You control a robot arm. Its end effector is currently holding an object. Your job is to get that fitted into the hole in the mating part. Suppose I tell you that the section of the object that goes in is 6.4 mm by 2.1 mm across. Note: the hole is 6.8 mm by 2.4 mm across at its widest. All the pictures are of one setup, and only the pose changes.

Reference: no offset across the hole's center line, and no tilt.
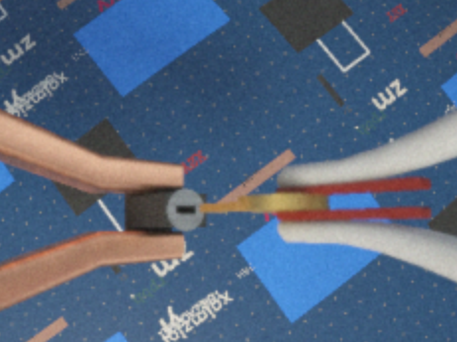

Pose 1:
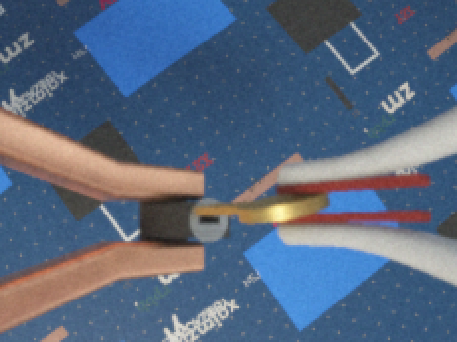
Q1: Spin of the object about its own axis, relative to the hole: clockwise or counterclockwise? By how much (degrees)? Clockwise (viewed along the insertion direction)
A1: Counterclockwise, 15°
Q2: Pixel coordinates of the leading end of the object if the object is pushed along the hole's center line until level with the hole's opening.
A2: (198,209)
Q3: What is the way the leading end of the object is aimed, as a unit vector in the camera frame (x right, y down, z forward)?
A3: [-0.44, 0.00, 0.90]

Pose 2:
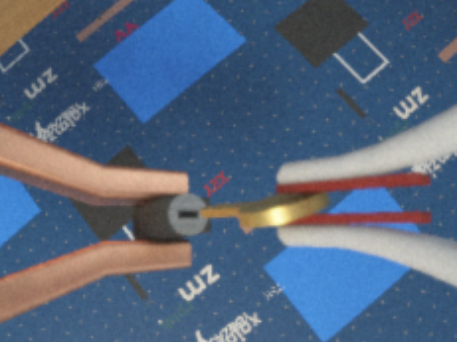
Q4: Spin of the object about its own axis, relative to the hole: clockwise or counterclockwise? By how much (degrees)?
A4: Counterclockwise, 18°
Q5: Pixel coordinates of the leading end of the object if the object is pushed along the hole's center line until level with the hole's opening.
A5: (192,214)
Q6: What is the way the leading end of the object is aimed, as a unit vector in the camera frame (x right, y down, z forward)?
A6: [-0.38, 0.00, 0.92]

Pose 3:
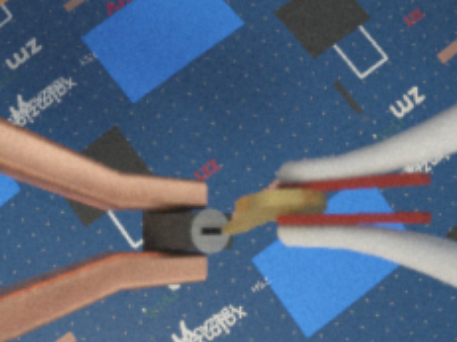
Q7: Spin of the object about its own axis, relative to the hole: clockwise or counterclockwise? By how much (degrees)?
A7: Clockwise, 1°
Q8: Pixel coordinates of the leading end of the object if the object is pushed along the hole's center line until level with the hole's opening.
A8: (229,230)
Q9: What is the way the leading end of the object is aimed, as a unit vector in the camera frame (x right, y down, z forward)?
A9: [-0.15, 0.16, 0.97]

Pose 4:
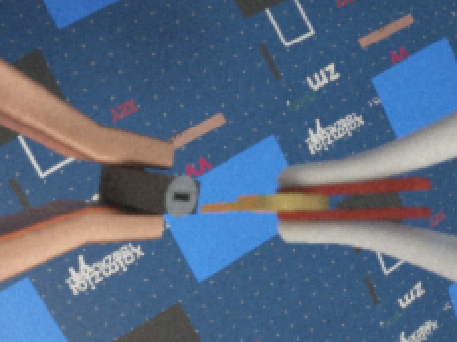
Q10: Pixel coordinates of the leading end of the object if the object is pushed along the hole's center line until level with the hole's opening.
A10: (184,203)
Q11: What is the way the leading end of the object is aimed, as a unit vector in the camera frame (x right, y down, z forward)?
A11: [-0.38, 0.00, 0.92]

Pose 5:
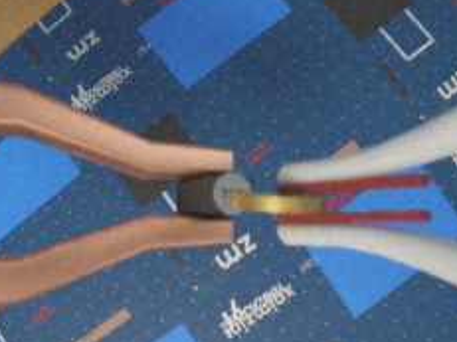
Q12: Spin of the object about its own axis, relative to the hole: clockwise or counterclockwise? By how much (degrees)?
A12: 0°
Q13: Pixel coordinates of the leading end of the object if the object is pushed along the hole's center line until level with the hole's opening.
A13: (225,195)
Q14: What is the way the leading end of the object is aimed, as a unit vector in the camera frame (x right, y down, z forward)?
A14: [-0.13, -0.11, 0.99]

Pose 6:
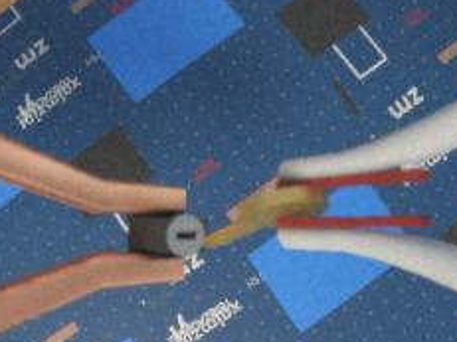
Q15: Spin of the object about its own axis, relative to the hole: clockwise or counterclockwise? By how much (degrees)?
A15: 0°
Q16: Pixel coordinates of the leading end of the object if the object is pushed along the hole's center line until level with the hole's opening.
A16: (189,242)
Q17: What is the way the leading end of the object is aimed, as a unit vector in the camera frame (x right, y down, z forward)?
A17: [-0.35, 0.26, 0.90]

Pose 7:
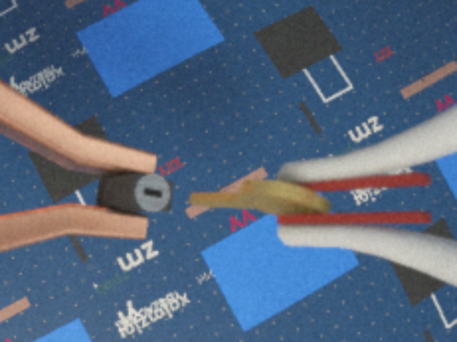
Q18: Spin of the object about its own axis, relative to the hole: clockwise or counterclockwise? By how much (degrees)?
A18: Clockwise, 9°
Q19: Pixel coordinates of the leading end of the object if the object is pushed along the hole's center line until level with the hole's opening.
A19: (146,202)
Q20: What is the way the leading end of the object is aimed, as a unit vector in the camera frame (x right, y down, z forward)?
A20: [-0.49, -0.05, 0.87]
